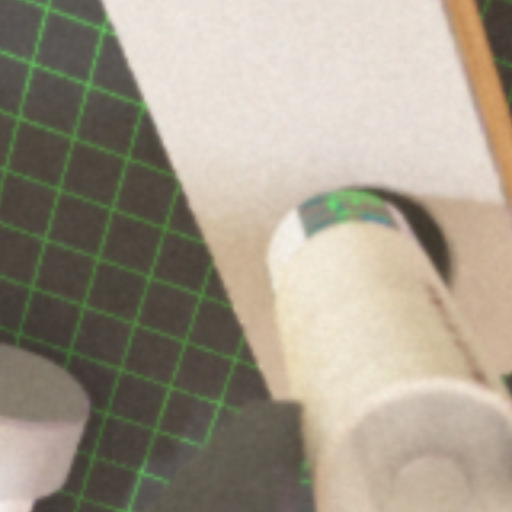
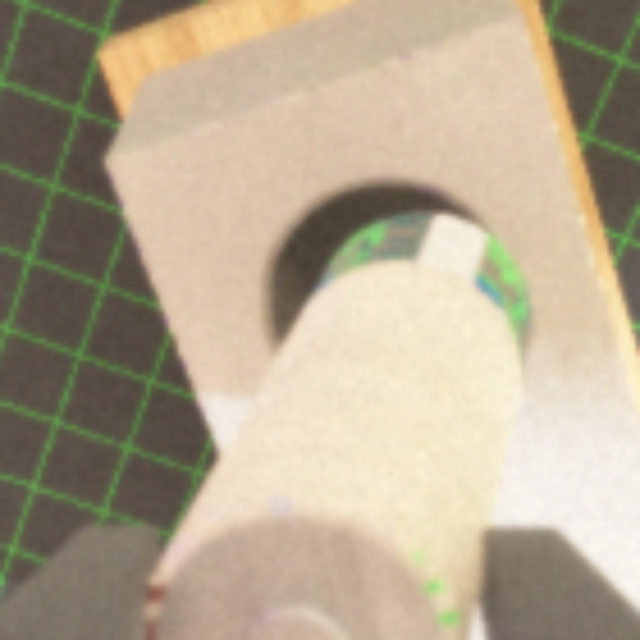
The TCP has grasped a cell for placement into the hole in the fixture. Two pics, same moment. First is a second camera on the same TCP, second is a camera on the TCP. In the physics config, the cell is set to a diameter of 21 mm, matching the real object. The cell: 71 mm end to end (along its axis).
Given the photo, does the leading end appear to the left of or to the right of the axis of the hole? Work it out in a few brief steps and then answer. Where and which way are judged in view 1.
Leading end at (343, 264), hole at (371, 269)
Gap along the axis ≈ 1.7 mm
Pushed straight in, it lands at (343, 260)
Its miss has a component of 28.0 px to the left
Scale that way ≈ 7.16 px/mm
Offset = 28.0 / 7.16 = 3.9 mm
Answer: left
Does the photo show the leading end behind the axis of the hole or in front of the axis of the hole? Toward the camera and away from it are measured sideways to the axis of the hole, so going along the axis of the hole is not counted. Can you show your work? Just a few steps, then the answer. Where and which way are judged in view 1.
View 1: leading end at (343, 264), hole at (371, 269)
View 2: leading end at (424, 318), hole at (384, 301)
Let g be the gap along the axis, d the offset away from view 1's camera, and s the offset to the right in view 1
s ≈ -3.9 mm
In view 1 it looks -0.3 mm out along the axis: 0.31 g + 0.95 d + 0.03 s = -0.3
In view 2 it looks 2.1 mm out along the axis: 0.29 g - 0.92 d - 0.25 s = 2.1
Solving: g = 1.6 mm, d = -0.7 mm
Answer: in front
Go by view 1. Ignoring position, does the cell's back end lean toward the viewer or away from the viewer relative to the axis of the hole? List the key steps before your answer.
Leading end at (343, 264)
50 mm back along its center line: (397, 402)
If it were straight, that would be at (319, 410)
The difference has a component of 14.9 px toward the viewer
At about 8.77 px/mm, that's 14.9 / 8.77 = 1.7 mm
Its back end leans asin(1.7 / 50) = 2° that way, so its leading end points away from the viewer
Answer: toward
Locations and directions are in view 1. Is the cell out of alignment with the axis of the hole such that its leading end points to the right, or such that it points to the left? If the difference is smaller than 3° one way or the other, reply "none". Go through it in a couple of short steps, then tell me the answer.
Leading end at (343, 264)
50 mm back along its center line: (397, 402)
If it were straight, that would be at (319, 410)
The difference has a component of 76.4 px to the right
At about 9.58 px/mm, that's 76.4 / 9.58 = 8.0 mm
Its back end leans asin(8.0 / 50) = 9° that way, so its leading end points to the left
Answer: left
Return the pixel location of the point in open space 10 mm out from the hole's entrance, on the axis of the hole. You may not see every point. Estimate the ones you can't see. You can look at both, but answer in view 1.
(368, 292)
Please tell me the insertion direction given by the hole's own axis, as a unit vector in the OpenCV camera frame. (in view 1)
[0.00, -0.43, 0.90]
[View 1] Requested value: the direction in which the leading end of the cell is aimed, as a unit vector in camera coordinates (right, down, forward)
[-0.16, -0.41, 0.90]
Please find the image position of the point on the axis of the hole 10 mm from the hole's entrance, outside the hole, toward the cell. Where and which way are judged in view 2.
(388, 332)
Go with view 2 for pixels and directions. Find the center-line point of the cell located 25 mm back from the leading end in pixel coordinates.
(390, 408)
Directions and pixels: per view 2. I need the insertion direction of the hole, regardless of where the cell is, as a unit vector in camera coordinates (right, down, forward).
[0.00, -0.43, 0.90]
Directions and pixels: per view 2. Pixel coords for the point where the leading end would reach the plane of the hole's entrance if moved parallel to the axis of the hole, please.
(423, 313)
